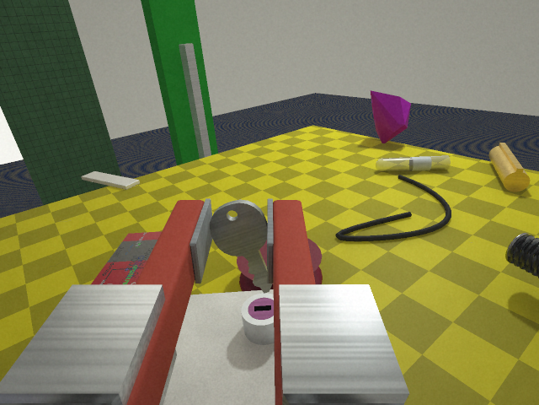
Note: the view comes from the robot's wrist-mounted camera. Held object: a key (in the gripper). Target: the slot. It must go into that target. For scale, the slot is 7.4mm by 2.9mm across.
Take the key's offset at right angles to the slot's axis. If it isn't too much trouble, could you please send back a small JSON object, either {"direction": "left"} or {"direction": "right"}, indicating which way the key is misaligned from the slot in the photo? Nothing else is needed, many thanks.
{"direction": "right"}
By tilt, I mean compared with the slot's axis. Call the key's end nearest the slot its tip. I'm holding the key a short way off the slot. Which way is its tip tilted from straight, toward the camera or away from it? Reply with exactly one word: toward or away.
toward
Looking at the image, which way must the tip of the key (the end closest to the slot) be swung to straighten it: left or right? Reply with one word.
left
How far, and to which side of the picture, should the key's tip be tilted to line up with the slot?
15° to the left
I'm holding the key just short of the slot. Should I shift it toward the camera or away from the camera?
I should shift it away from the camera.
